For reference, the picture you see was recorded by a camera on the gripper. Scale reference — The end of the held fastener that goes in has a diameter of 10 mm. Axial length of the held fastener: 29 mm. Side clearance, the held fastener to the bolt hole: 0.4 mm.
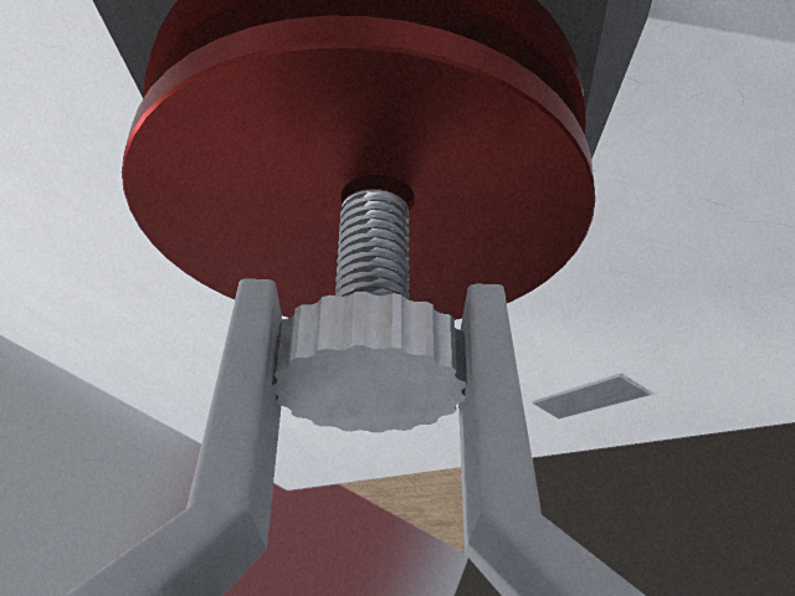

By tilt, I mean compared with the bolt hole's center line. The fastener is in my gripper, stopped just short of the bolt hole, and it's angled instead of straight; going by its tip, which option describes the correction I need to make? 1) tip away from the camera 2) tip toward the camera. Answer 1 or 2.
2

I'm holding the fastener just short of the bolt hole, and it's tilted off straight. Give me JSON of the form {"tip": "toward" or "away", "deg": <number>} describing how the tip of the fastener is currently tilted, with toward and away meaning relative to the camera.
{"tip": "away", "deg": 4}
